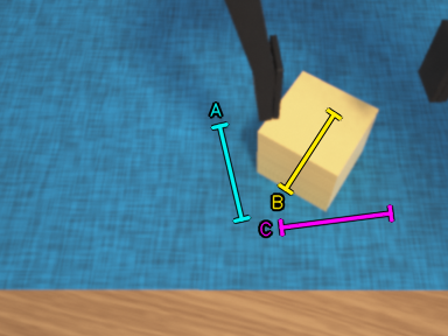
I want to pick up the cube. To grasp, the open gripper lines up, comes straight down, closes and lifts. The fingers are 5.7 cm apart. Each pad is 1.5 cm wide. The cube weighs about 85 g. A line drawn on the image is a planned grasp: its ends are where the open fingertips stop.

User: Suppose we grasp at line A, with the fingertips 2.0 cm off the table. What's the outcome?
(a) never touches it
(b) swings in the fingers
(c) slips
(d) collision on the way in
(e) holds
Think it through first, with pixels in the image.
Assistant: Open fingertips: [219, 126] and [241, 219]
Way in: clear.
Between the pads: nothing. They close 0.9 cm to the side of it.
Answer: a
